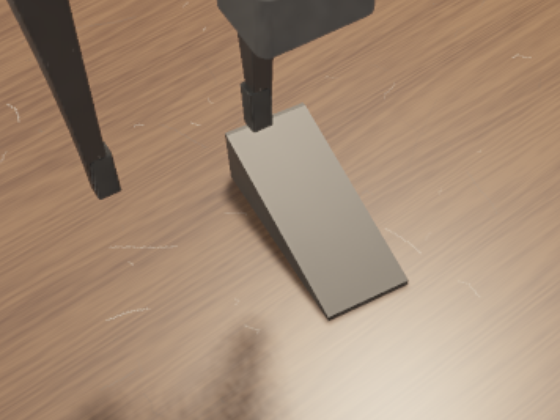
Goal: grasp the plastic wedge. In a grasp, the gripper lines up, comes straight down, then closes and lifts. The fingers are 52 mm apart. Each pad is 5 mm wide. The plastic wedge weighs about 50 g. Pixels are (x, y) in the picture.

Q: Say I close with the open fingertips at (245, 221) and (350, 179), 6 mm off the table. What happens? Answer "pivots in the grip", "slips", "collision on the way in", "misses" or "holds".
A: holds
